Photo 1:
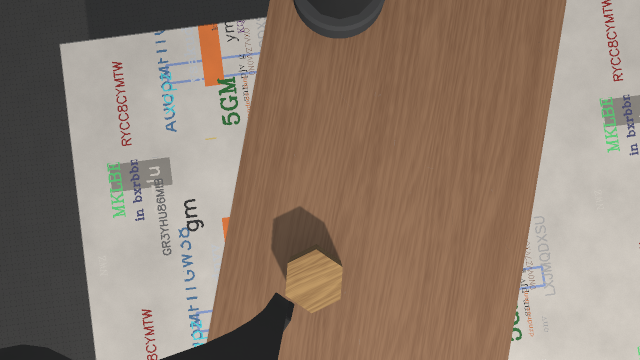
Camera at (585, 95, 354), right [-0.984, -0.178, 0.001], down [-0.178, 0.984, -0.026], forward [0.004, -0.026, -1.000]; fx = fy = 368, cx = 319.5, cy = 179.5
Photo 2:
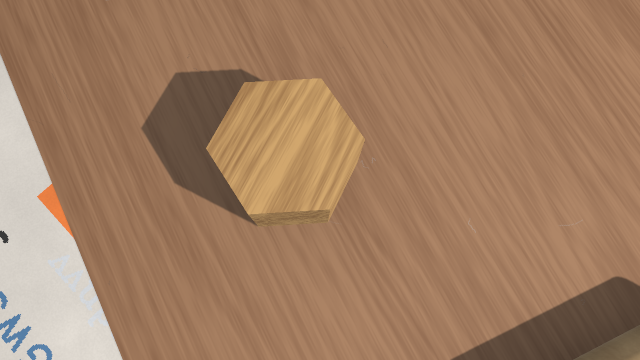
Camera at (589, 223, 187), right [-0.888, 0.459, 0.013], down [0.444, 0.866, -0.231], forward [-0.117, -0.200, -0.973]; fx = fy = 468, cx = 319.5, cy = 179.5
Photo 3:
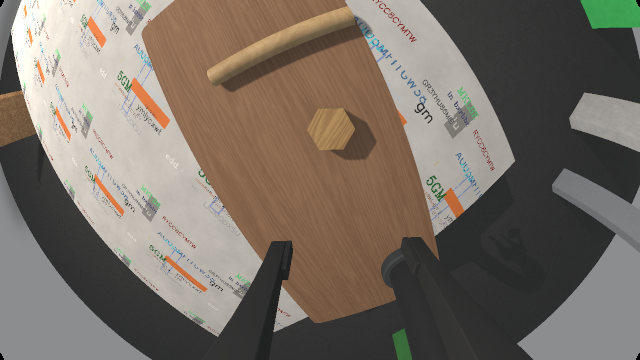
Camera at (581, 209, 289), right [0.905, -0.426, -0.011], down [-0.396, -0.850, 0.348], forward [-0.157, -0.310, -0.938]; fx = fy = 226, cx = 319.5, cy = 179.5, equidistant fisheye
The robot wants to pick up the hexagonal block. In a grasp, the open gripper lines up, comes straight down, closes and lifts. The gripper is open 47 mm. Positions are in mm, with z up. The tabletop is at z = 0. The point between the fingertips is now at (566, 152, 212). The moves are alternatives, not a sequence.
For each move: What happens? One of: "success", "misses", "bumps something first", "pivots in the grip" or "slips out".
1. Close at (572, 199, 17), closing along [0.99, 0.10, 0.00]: slips out
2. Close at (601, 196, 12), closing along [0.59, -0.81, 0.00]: misses
